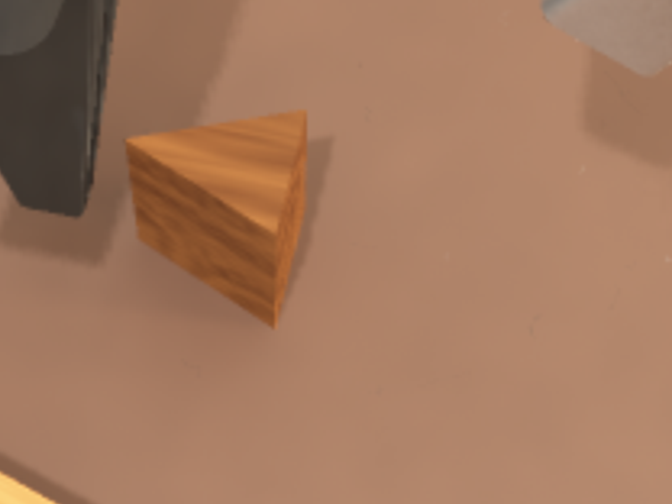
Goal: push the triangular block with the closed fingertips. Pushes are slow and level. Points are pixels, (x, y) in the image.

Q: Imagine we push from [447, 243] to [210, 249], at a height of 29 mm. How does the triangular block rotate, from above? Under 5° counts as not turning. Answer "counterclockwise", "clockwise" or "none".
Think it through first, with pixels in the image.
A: In the image, it goes mostly left.
The center of mass is at [237, 211]. Projected to the push's height, it's at [236, 186].
The push's line passes below the center of mass.
Pushing left, below the center of mass, turns it clockwise.
Answer: clockwise
